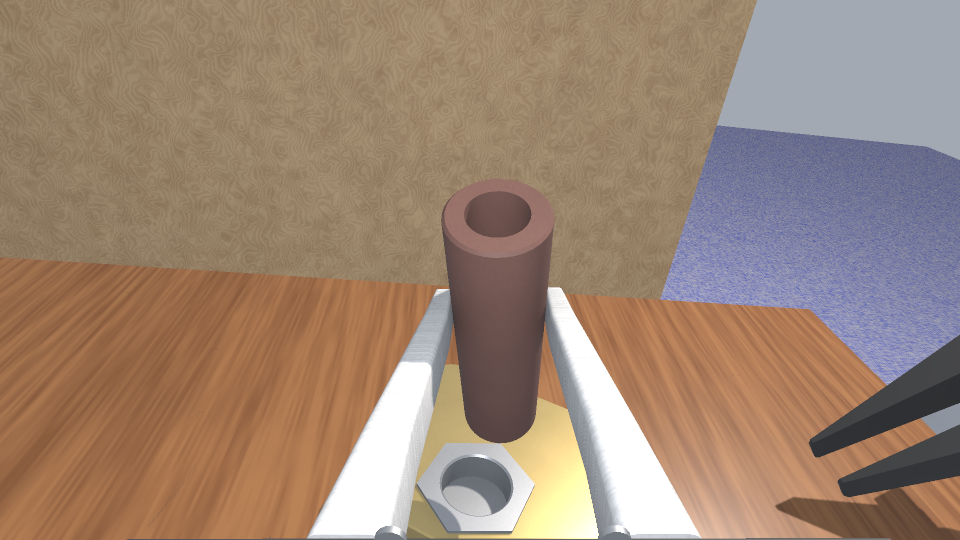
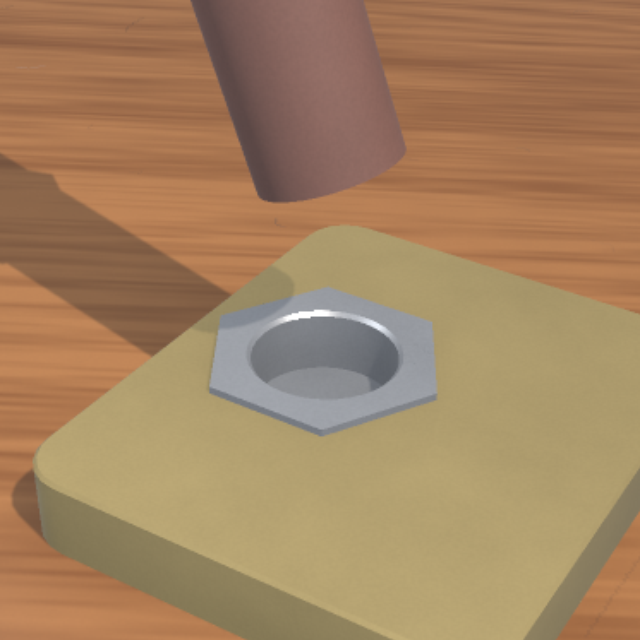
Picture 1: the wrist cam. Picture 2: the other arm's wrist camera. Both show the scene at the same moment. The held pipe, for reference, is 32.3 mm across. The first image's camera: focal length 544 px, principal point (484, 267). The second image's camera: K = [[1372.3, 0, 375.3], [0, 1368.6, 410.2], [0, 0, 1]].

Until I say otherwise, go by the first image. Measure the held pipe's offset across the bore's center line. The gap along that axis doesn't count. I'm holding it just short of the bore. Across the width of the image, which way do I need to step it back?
To the left.
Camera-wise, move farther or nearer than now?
Nearer
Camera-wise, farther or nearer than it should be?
Farther
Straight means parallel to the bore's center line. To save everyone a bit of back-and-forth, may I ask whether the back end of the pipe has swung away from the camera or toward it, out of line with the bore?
Toward
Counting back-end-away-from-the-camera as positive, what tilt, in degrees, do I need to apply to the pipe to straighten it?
20 degrees
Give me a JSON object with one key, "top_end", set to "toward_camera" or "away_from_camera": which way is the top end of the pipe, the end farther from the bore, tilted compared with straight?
{"top_end": "toward_camera"}
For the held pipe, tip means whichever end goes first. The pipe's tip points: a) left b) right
b
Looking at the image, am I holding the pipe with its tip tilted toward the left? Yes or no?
No
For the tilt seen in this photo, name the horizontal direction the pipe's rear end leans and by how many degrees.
Left, 5°
